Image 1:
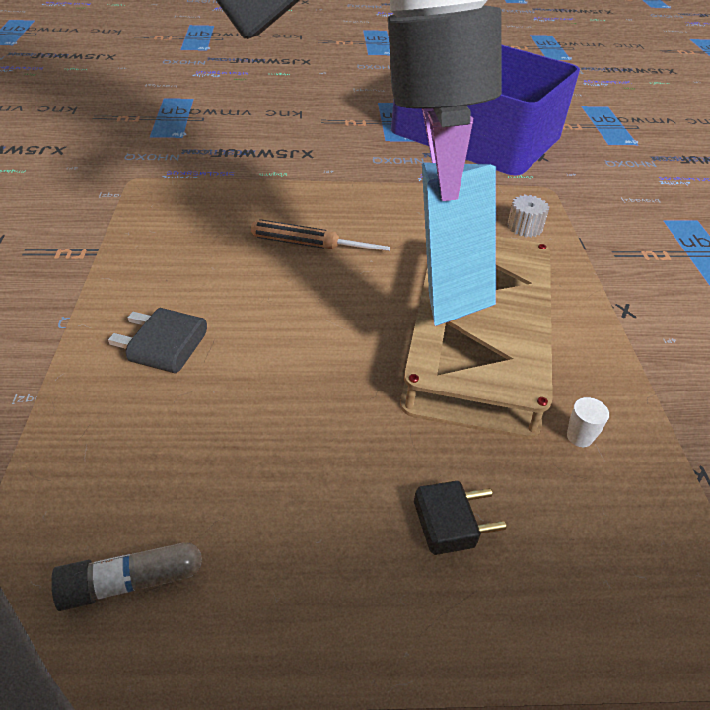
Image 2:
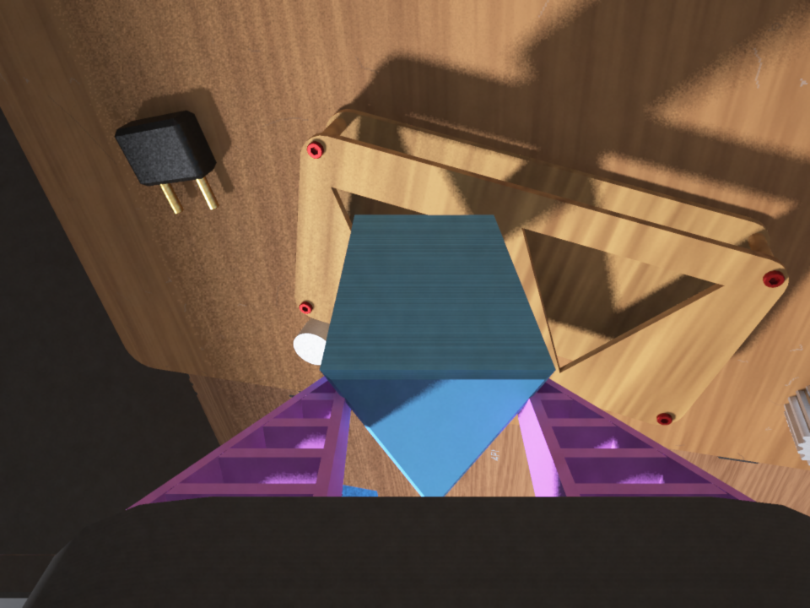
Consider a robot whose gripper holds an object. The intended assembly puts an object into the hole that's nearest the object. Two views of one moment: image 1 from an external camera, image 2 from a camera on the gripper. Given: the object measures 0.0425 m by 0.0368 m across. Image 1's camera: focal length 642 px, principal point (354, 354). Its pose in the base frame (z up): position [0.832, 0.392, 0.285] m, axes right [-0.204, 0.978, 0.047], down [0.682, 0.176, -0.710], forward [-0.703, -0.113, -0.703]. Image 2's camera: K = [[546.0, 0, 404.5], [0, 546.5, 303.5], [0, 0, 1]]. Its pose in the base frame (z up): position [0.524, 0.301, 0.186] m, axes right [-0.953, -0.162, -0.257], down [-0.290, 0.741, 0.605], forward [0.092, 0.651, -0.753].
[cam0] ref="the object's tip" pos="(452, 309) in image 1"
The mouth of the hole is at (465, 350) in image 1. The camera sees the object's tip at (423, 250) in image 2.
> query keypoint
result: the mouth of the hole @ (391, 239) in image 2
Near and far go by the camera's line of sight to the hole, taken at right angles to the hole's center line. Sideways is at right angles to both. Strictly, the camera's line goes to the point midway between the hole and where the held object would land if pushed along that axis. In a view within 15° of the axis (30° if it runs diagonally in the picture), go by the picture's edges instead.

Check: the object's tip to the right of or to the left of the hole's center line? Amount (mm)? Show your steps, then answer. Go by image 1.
Tip at (452, 309), hole at (465, 350)
Gap along the axis ≈ 17.2 mm
Pushed straight in, it lands at (448, 331)
Its miss has a component of 20.8 px to the left
Scale that way ≈ 1.71 px/mm
Offset = 20.8 / 1.71 = 12.2 mm
So: Left, 12.2 mm

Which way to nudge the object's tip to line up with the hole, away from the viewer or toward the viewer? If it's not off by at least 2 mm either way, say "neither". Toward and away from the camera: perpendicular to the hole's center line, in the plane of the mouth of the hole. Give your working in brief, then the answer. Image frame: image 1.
Image 1: tip at (452, 309), hole at (465, 350)
Image 2: tip at (423, 250), hole at (391, 239)
Let g be the gap along the axis, d the offset away from image 1's camera, and s the offset to the right in image 1
s ≈ -12.2 mm
In image 1 it looks 21.6 mm out along the axis: 0.73 g + 0.68 d + 0.01 s = 21.6
In image 2 it looks 10.6 mm across the axis (right is positive): 0.98 d + 0.21 s = 10.6
Solving: g = 17.2 mm, d = 13.4 mm
So: Toward

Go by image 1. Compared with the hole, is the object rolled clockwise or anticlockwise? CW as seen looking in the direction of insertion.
Anticlockwise

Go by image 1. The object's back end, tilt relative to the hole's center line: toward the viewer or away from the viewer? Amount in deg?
Away, 13°

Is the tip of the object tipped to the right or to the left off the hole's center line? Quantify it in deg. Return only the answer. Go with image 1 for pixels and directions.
Right, 12°

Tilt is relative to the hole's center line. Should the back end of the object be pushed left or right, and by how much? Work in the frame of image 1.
Right, 12°
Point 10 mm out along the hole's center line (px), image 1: (468, 337)
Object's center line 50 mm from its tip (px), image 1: (449, 226)
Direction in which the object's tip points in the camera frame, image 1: [0.11, 0.87, 0.49]
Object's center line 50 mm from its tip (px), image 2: (429, 335)
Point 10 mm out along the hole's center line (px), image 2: (383, 254)
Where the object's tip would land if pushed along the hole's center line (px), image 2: (435, 223)
